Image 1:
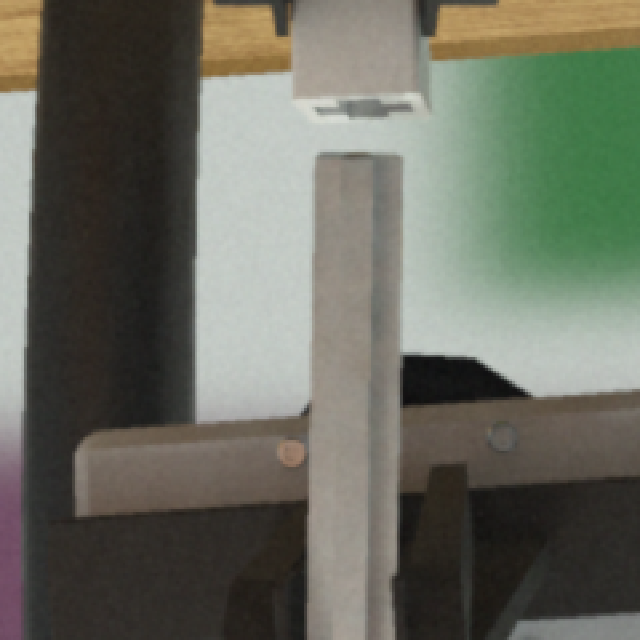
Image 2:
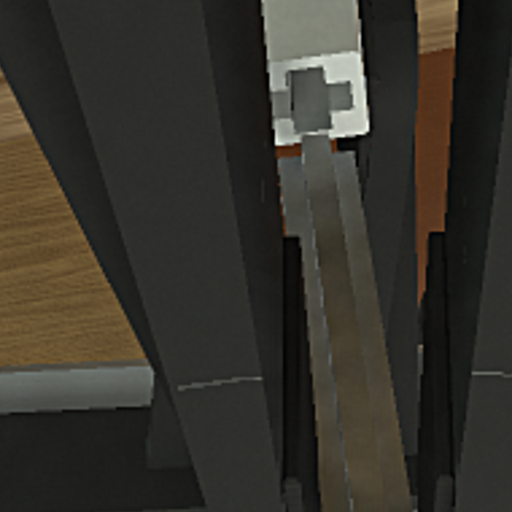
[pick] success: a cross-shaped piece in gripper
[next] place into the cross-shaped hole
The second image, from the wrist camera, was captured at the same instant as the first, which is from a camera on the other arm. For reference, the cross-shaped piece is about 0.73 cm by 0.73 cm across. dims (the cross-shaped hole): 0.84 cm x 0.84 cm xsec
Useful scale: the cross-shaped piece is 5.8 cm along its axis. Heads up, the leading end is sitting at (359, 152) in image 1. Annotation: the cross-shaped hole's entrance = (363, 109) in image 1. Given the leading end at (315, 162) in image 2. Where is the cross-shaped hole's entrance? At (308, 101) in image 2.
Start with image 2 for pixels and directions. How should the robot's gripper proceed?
Tilt the cross-shaped piece's back end 2.6° left and 10.1° away from the camera, pivoting on its leading end. Roll it 5.0° counterclockwise, as seen from its back end. Move the cross-shaped piece 3 mm towards the camera. Then push it straight in.
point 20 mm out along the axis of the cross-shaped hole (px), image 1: (367, 343)
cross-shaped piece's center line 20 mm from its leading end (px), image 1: (355, 392)
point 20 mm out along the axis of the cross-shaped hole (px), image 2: (322, 279)
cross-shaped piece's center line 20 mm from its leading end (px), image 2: (337, 315)
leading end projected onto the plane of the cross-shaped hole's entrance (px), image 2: (312, 125)
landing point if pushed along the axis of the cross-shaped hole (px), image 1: (358, 101)
